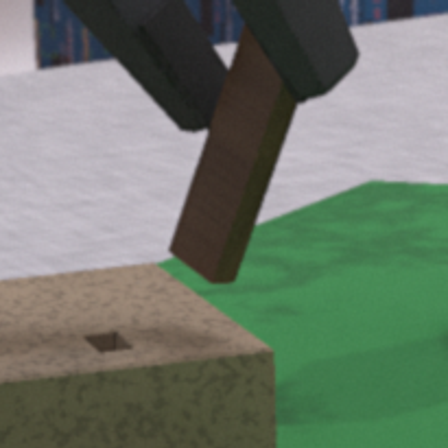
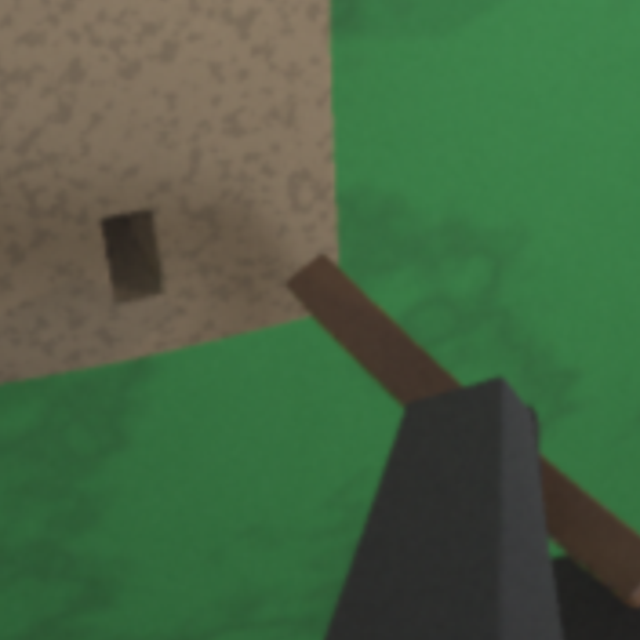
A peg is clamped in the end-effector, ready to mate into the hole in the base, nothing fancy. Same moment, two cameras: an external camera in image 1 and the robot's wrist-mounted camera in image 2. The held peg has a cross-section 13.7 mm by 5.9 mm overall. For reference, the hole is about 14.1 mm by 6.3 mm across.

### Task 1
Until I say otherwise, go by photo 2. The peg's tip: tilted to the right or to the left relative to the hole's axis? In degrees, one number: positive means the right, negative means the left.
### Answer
-11
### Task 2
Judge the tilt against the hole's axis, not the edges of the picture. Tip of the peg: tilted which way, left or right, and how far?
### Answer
11° to the left
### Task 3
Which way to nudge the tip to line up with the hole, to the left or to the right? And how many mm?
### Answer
left, 17.3 mm
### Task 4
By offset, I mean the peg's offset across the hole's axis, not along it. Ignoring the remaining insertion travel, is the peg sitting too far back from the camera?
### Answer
Yes.
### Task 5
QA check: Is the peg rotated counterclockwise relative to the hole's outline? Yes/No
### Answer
Yes
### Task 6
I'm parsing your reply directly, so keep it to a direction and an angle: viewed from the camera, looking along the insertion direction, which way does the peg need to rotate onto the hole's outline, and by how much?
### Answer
clockwise 24°
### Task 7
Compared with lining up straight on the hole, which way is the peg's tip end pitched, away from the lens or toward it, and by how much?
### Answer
Toward the lens, 19°
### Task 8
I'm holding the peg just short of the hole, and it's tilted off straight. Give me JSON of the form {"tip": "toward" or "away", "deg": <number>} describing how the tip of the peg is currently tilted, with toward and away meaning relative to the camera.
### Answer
{"tip": "toward", "deg": 19}
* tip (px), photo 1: (200, 268)
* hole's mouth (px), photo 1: (108, 341)
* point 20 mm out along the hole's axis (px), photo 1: (103, 236)
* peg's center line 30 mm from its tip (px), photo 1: (252, 117)
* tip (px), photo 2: (317, 285)
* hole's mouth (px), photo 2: (133, 258)
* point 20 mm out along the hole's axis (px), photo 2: (189, 372)
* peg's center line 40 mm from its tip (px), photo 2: (576, 525)
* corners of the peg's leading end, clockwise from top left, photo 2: (286, 280), (320, 253), (345, 289), (314, 314)
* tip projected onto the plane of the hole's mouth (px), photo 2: (277, 225)
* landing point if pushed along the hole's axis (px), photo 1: (202, 330)
